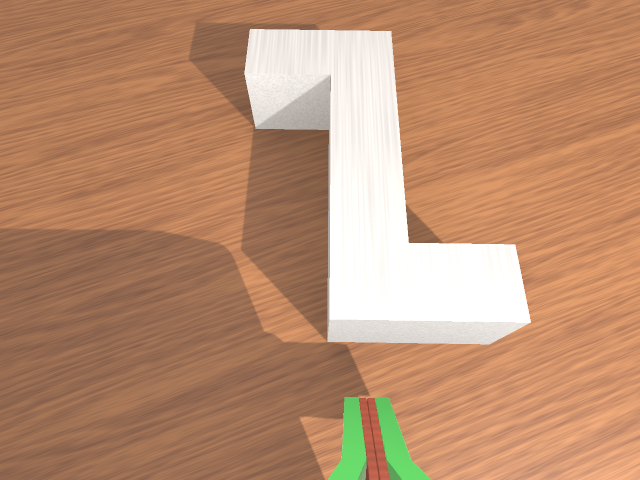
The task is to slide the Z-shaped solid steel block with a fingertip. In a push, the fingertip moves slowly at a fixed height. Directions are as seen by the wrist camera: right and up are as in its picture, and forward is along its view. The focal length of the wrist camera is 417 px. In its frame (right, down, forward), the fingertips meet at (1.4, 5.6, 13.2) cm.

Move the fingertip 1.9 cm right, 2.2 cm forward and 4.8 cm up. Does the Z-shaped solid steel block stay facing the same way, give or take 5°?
No.

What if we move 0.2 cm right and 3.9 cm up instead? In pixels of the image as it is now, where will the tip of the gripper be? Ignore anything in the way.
(372, 292)

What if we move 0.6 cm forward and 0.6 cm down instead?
(363, 427)
